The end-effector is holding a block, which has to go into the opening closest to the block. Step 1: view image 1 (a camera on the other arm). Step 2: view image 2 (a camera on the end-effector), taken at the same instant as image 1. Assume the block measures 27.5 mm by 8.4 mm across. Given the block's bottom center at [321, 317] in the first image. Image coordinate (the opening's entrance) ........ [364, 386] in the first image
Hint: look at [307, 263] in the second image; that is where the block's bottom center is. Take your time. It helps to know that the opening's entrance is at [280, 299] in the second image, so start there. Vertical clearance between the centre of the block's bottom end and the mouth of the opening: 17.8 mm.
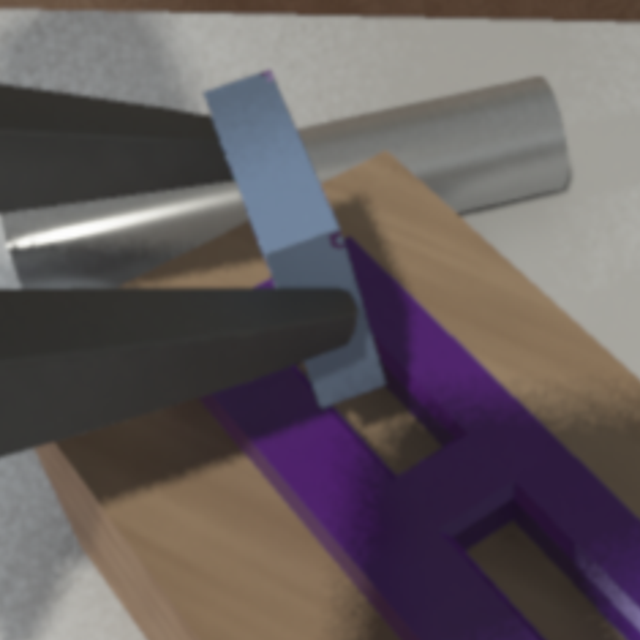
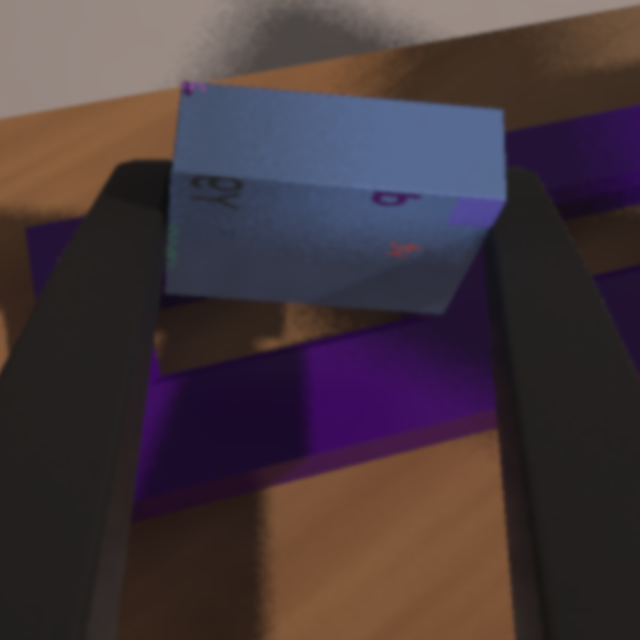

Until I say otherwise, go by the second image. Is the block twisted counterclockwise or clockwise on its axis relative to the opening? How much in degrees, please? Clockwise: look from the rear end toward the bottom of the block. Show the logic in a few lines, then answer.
Across its bottom, its midline runs from [169, 253] to [442, 274]
Matched to the opening, that would run from [171, 293] to [436, 235]
So it's rolled about 17° clockwise
Final answer: clockwise, 17°

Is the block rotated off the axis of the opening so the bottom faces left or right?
left

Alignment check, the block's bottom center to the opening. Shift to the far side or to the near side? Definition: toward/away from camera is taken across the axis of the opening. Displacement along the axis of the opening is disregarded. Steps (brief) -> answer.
The second image: bottom at [307, 263], opening at [280, 299]
The first image: bottom at [321, 317], opening at [364, 386]
Let g be the gap along the axis, d the offset away from the second image's camera, and s the offset to the right in the second image
s ≈ 2.3 mm
In the second image it looks 3.8 mm out along the axis: 0.44 g + 0.9 d - 0.01 s = 3.8
In the first image it looks 9.5 mm out along the axis: 0.65 g + 0.08 d - 0.76 s = 9.5
Solving: g = 17.9 mm, d = -4.5 mm
Final answer: far side

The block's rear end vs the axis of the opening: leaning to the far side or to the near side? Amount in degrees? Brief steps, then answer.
If it were straight, the block would be seen about 27° from end-on
It's seen about 22° from end-on
Its rear end leans 27 - 22 = 5° to the near side, so its bottom points to the far side
Final answer: near side, 5°

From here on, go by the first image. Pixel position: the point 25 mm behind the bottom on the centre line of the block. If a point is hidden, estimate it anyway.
[275, 178]

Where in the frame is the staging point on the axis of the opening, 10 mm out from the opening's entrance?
[357, 338]

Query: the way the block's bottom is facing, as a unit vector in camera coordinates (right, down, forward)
[0.11, 0.53, 0.84]

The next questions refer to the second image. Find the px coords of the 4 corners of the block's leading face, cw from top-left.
[174, 213], [441, 235], [442, 314], [165, 293]

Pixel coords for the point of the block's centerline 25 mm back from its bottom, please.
[337, 156]

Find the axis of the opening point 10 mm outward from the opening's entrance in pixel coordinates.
[285, 257]

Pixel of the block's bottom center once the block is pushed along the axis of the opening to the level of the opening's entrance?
[295, 339]

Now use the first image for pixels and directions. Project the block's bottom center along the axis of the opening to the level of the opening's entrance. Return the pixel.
[337, 405]
